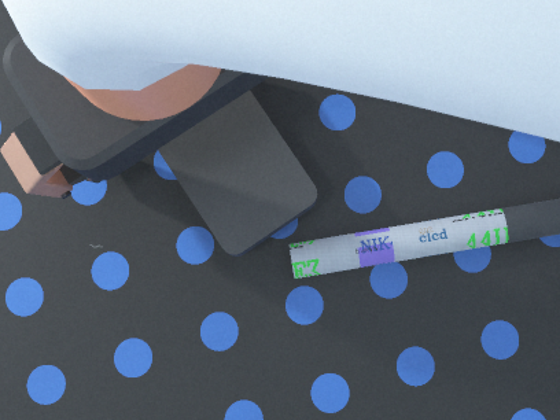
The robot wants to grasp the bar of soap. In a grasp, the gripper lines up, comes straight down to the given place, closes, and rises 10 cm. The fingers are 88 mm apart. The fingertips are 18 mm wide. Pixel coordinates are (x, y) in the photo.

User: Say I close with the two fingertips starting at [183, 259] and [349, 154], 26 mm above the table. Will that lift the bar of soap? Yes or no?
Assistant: No
